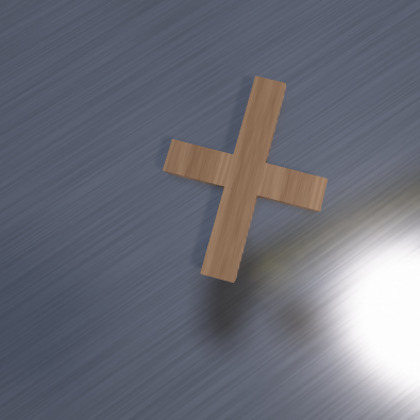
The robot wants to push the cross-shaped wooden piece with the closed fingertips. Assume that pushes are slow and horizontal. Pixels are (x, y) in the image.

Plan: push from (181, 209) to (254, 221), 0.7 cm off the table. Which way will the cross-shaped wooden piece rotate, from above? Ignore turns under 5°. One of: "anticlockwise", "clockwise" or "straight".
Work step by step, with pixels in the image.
In the image, it goes mostly right.
The center of mass is at (245, 176).
The push's line passes below the center of mass.
Pushing right, below the center of mass, turns it counterclockwise.
Answer: anticlockwise
